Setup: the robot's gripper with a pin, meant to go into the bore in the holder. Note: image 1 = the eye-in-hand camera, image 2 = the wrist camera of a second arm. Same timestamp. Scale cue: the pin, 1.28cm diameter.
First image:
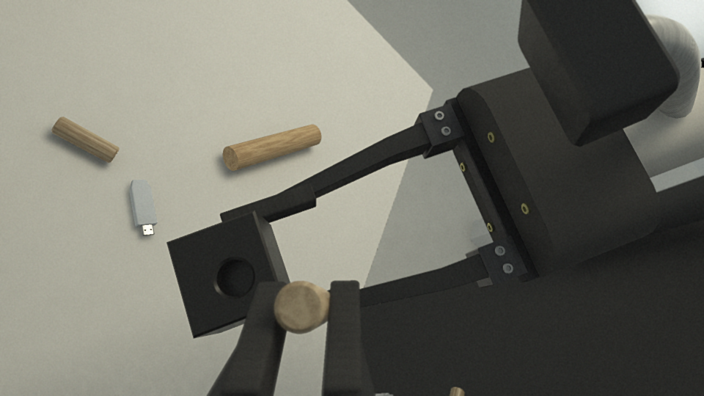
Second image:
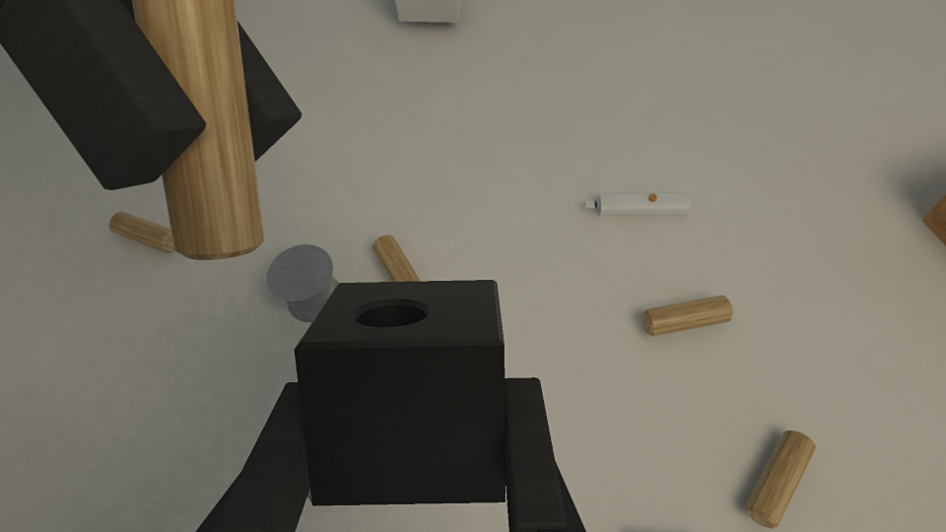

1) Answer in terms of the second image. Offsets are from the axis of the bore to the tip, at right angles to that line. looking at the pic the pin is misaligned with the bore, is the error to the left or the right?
to the left
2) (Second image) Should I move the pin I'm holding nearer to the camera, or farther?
I should move it farther.
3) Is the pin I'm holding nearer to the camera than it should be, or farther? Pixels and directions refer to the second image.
It's nearer than it should be.
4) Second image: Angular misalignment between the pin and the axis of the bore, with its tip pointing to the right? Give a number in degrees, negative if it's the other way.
0
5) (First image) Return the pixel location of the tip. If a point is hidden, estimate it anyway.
(314, 306)
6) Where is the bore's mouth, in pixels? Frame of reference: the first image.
(234, 277)
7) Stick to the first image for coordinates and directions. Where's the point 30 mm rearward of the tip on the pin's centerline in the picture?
(303, 306)
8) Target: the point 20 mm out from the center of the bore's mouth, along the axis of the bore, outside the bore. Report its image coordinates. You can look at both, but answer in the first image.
(218, 274)
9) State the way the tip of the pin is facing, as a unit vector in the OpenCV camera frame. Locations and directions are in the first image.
[0.01, 0.23, 0.97]
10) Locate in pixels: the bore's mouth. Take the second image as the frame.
(391, 312)
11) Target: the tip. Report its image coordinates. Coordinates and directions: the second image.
(221, 250)
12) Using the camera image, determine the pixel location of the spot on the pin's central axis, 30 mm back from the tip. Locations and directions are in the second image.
(190, 41)
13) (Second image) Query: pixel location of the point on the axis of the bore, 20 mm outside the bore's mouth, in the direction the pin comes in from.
(385, 216)
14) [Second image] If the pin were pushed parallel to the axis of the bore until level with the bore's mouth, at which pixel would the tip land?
(239, 375)
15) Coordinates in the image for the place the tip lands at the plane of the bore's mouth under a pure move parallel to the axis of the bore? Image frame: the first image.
(320, 305)
